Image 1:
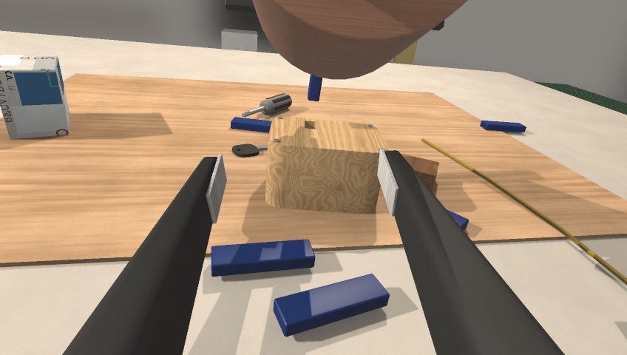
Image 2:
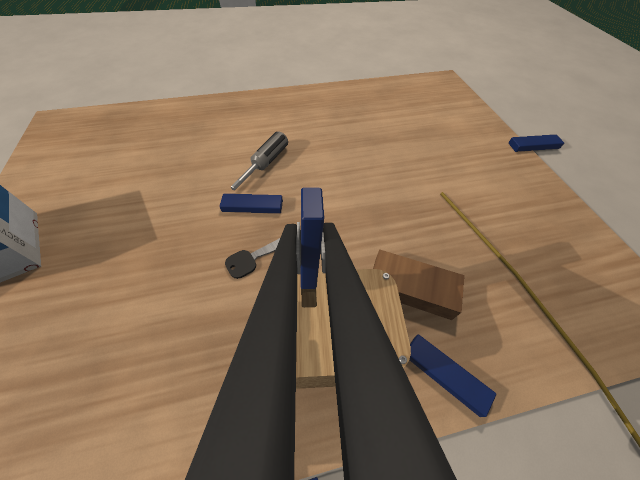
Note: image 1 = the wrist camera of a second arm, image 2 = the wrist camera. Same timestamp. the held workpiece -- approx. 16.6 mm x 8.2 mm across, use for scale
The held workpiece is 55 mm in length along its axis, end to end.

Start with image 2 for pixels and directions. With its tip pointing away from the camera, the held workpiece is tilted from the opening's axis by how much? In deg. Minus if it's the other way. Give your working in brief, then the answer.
If it were straight, the held workpiece would be seen about 27° from end-on
It's seen about 29° from end-on
Its back end leans 29 - 27 = 2° away from the camera, so its tip points towards the camera
Final answer: -2

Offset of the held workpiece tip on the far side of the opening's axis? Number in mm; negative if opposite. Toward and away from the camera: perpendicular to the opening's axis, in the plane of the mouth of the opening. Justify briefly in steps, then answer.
Image 2: tip at [308, 275], opening at [308, 293]
Image 1: tip at [313, 98], opening at [310, 124]
Let g be the gap along the axis, d the offset away from image 2's camera, and s the offset to the right in image 2
s ≈ 0.0 mm
In image 2 it looks 9.3 mm out along the axis: 0.39 g + 0.92 d = 9.3
In image 1 it looks 19.0 mm out along the axis: 0.95 g + 0.32 d + 0.02 s = 19.0
Solving: g = 19.4 mm, d = 1.9 mm
Final answer: 1.9

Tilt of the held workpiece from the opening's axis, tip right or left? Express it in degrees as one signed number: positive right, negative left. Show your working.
Tip at [308, 275]
50 mm back along its center line: [311, 210]
If it were straight, that would be at [306, 215]
The difference has a component of 5.9 px right
At about 2.62 px/mm, that's 5.9 / 2.62 = 2.3 mm
Its back end leans asin(2.3 / 50) = 3° that way, so its tip points left
Final answer: -3

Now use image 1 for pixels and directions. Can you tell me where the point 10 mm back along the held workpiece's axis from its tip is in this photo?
[315, 84]

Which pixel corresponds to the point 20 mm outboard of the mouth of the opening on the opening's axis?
[313, 98]

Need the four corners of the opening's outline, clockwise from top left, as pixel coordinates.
[304, 120], [316, 121], [316, 129], [304, 128]

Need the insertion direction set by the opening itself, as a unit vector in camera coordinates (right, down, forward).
[-0.10, 0.89, 0.45]

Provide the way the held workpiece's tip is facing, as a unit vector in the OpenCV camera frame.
[-0.14, 0.90, 0.40]

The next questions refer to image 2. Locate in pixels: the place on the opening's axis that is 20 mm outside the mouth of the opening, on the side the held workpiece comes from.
[308, 277]

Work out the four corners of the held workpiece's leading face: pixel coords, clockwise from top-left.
[301, 263], [314, 262], [315, 288], [302, 288]

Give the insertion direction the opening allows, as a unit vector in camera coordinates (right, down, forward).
[-0.02, 0.56, 0.83]

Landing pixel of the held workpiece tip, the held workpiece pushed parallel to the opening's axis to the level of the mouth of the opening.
[308, 290]

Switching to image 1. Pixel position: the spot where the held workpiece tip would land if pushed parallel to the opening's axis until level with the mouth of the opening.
[310, 124]

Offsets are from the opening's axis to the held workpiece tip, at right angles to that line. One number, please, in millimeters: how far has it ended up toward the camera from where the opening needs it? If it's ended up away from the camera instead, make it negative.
-1.7 mm

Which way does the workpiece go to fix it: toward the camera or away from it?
Toward the camera, 1.7 mm.
